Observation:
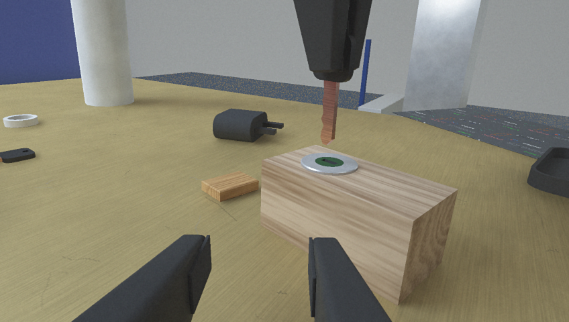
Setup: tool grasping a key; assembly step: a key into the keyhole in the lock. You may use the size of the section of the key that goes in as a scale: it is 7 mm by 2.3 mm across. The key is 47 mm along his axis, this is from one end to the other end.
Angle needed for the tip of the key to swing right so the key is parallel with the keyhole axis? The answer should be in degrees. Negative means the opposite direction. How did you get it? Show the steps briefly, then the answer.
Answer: Tip at (326, 144)
30 mm back along its center line: (331, 75)
If it were straight, that would be at (331, 75)
The difference has a component of 0.0 px left
At about 2.4 px/mm, that's 0.0 / 2.4 = 0.0 mm
Its top leans asin(0.0 / 30) = 0° that way
So: 0
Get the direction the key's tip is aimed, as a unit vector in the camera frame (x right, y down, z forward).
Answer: [-0.04, 0.94, 0.34]
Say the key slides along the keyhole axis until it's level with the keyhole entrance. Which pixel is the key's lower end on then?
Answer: (324, 160)
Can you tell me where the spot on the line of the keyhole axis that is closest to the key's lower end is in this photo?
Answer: (330, 145)
